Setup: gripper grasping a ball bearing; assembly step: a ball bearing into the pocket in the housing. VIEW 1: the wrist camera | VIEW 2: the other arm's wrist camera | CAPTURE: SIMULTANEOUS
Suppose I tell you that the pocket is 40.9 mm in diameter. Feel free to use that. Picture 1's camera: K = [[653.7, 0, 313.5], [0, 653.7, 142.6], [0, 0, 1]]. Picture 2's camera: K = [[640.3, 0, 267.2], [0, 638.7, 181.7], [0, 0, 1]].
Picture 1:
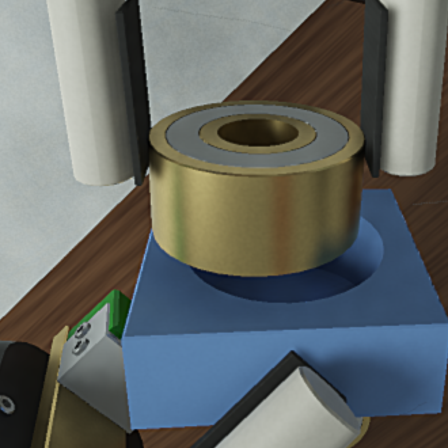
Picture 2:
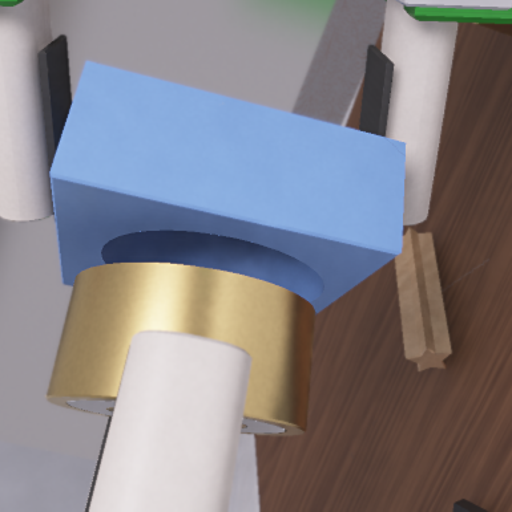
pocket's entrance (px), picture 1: x=285, y=243
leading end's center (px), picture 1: x=257, y=220
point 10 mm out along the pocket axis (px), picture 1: x=285, y=200
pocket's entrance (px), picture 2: x=212, y=275
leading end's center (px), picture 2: x=196, y=302
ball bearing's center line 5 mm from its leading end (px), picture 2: x=191, y=331
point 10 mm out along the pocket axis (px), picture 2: x=203, y=329
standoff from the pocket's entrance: 7.1 mm
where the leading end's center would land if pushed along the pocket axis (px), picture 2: x=203, y=263
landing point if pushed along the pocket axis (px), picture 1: x=257, y=251

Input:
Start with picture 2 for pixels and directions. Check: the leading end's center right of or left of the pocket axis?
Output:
left

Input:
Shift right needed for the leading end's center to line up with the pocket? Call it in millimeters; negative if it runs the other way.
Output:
2.1

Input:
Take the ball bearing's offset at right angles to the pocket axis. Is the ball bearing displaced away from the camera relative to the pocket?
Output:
No

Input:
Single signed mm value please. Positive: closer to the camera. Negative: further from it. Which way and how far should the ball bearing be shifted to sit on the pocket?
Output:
-6.0

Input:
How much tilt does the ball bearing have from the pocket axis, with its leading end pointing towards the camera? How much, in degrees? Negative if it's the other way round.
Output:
1

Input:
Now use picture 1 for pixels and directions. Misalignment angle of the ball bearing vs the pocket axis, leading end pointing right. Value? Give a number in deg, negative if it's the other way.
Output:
-1
